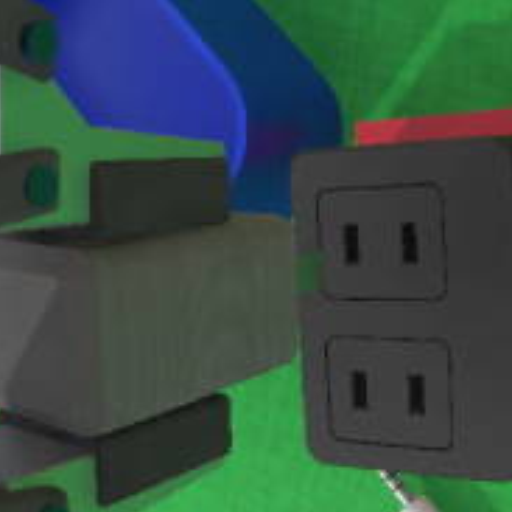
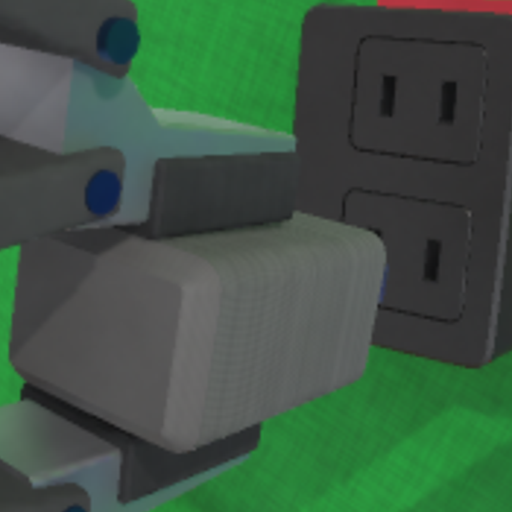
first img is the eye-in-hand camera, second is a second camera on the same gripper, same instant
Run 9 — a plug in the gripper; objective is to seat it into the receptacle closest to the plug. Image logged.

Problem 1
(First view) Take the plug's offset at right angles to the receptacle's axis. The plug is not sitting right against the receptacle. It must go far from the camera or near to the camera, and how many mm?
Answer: Near to the camera, by 3.9 mm.

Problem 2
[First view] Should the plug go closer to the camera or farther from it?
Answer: Closer

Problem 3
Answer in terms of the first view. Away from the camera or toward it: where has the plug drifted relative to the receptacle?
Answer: Away from it

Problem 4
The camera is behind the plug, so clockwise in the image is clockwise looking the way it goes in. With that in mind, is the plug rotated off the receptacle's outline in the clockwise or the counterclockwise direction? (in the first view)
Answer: It's rotated off in the clockwise direction.

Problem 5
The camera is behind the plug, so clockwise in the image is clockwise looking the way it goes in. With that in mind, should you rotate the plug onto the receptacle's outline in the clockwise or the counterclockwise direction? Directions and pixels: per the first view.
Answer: Rotate it in the counterclockwise direction.

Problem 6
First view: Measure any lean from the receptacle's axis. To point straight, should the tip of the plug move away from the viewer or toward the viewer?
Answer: away
